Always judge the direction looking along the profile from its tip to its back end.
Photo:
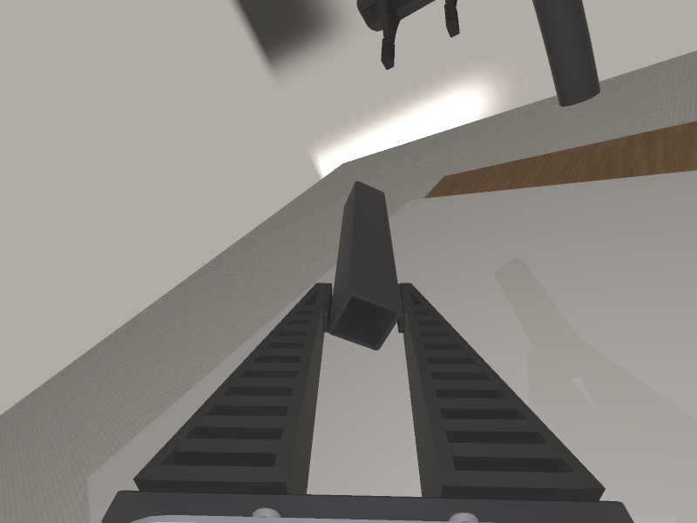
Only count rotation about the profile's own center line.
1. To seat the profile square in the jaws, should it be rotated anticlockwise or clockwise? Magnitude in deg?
25 deg clockwise
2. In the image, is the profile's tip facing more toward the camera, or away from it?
Away
